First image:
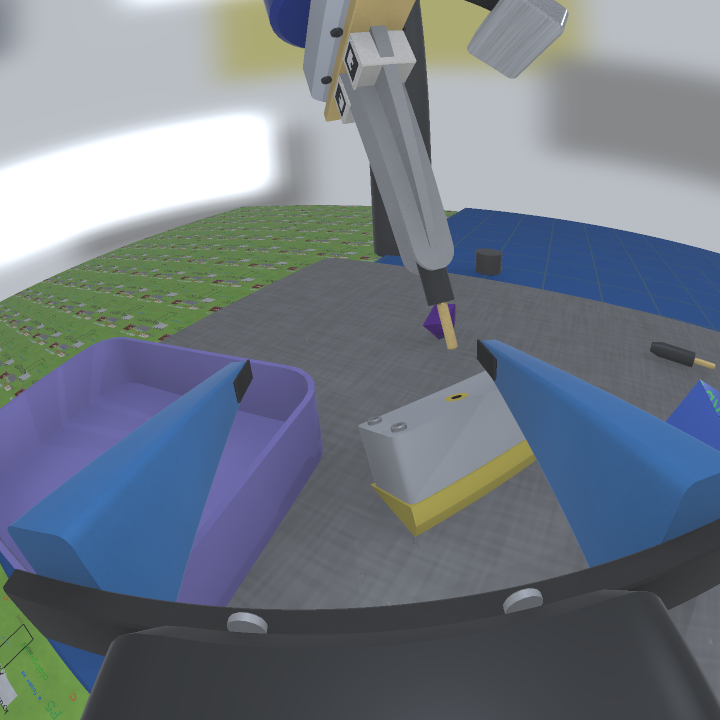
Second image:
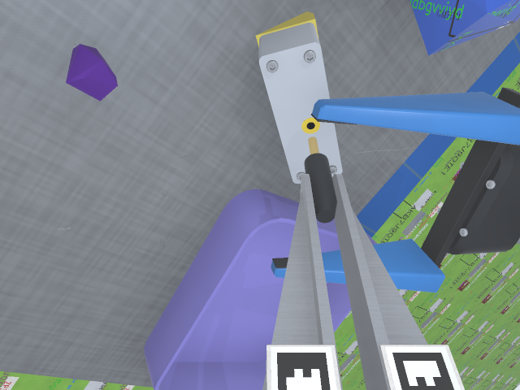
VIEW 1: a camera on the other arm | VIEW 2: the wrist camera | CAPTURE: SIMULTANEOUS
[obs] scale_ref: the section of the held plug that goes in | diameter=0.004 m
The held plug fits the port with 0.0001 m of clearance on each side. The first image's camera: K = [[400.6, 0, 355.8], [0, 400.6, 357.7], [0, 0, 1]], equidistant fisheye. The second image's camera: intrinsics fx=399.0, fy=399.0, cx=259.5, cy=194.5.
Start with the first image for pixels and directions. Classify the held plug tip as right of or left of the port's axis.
Right
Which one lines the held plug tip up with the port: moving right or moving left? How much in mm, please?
Left, 3 mm
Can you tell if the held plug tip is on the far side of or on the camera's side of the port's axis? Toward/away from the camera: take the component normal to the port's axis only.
Far side
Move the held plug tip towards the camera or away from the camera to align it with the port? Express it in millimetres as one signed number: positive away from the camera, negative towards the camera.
-3
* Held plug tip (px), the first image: (453, 349)
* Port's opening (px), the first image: (456, 397)
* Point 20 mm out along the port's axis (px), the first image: (444, 346)
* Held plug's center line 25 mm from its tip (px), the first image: (436, 284)
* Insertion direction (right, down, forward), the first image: [0.27, 0.96, 0.11]
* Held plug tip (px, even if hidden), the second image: (312, 139)
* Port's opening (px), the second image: (310, 125)
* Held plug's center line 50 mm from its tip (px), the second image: (325, 215)
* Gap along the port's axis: 18 mm
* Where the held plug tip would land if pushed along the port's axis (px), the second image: (308, 119)
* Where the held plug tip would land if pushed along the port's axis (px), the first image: (463, 393)
